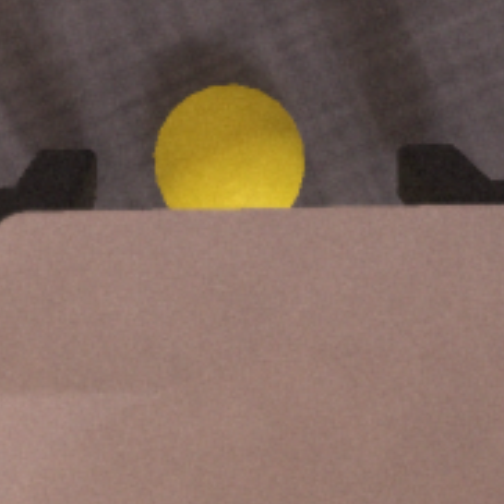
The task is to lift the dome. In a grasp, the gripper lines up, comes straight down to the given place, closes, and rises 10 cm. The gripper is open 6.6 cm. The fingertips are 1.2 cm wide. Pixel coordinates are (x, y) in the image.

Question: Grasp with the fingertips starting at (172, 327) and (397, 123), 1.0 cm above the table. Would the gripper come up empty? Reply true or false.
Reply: true
